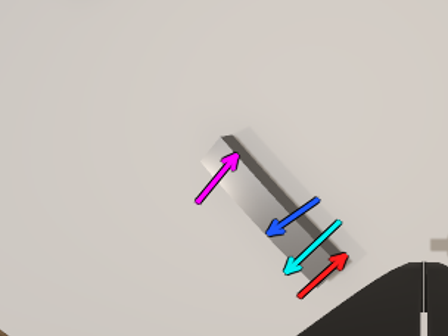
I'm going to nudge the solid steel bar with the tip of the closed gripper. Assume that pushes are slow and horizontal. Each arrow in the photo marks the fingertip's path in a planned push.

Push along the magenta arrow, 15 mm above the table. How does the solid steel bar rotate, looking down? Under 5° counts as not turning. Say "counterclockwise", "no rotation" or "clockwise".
clockwise
